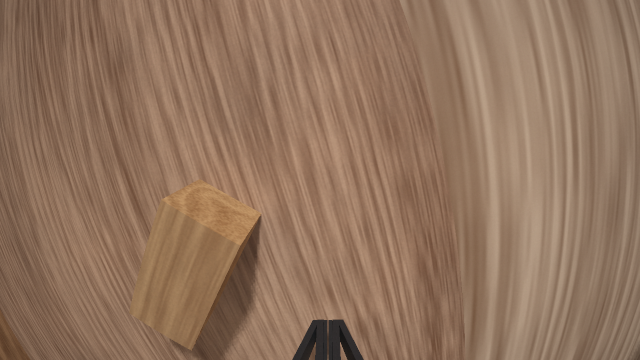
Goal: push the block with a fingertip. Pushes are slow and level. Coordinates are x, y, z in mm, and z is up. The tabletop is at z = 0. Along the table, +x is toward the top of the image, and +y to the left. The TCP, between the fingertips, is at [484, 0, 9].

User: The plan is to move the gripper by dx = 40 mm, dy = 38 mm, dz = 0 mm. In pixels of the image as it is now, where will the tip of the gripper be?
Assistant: [191, 201]

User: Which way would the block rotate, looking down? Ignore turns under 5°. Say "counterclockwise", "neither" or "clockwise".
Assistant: counterclockwise
